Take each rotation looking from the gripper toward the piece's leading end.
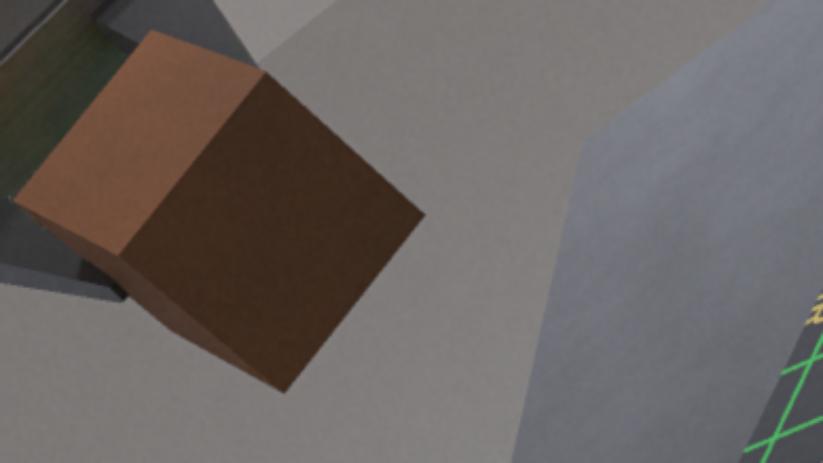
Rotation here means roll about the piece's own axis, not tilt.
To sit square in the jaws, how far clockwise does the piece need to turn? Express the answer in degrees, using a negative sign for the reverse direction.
-6
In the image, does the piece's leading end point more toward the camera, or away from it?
Toward
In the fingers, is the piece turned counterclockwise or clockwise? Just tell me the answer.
Clockwise
